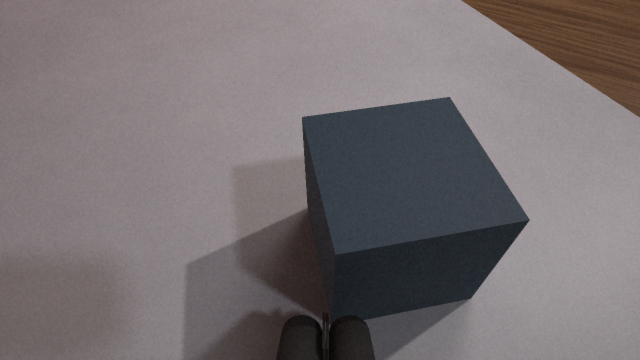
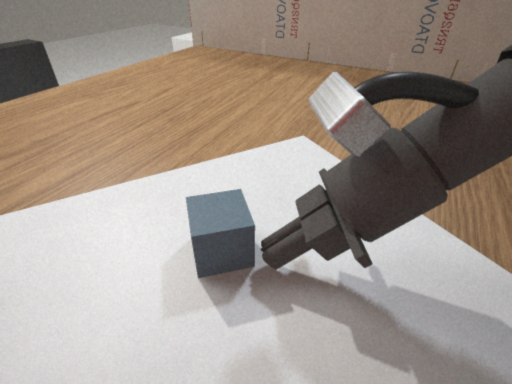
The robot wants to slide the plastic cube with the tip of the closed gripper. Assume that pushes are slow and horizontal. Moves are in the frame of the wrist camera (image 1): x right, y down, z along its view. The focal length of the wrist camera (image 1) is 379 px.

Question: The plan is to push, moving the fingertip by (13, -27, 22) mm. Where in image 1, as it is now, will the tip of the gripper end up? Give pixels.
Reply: (365, 231)

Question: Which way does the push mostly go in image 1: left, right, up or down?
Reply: up

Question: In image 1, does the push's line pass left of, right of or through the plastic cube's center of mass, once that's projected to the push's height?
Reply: Left of it

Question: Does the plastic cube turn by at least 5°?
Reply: Yes

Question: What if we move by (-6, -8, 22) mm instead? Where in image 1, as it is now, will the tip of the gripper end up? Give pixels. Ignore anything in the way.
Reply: (305, 292)

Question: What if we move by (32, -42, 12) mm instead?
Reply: (434, 187)
